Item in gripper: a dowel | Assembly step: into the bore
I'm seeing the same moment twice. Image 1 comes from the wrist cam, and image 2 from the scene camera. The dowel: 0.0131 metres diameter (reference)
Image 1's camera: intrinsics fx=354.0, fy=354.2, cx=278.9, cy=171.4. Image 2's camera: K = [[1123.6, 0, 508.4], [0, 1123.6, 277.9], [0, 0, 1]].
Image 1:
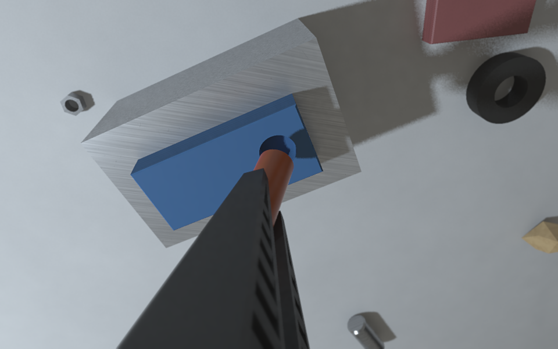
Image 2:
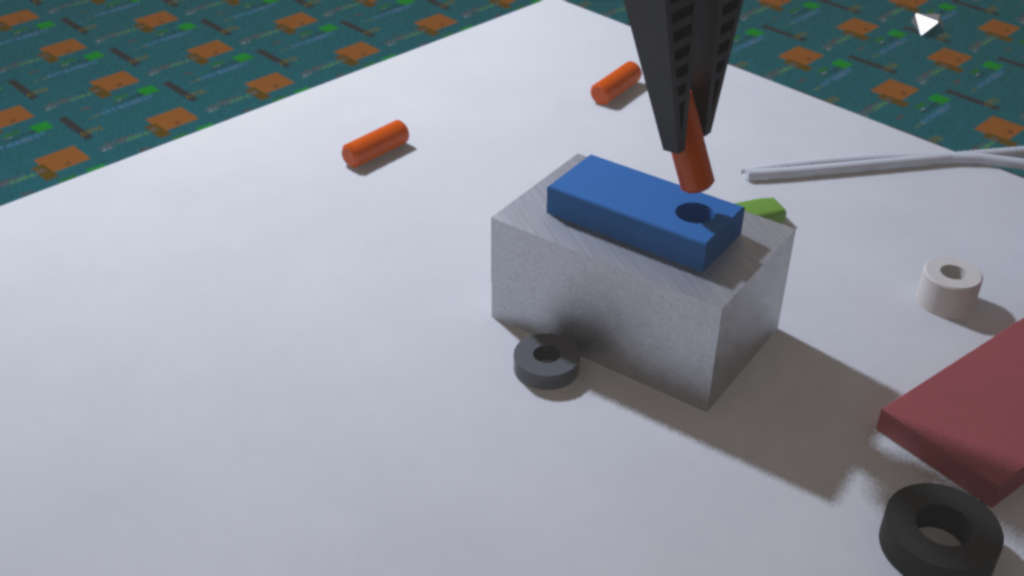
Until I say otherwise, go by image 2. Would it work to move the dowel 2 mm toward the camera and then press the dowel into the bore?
No. Tilt the dowel's back end 20° right and 8° toward the camera, pivoting on its tip. Then make that move, and slide it straight in.
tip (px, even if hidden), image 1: (277, 161)
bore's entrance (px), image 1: (278, 152)
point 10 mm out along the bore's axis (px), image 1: (280, 165)
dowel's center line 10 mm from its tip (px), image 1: (270, 178)
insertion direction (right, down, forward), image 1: [-0.09, -0.52, 0.85]
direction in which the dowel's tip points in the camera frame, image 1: [0.25, -0.63, 0.74]
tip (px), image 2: (698, 187)
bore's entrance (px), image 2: (694, 212)
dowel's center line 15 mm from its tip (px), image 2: (689, 151)
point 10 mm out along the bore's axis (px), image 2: (697, 190)
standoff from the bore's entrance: 10 mm
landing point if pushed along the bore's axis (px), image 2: (695, 210)
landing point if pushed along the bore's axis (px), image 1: (275, 148)
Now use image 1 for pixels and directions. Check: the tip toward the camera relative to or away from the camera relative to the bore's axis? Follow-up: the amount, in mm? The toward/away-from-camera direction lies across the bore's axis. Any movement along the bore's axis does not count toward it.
toward, 2 mm
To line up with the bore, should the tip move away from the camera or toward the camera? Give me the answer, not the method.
away
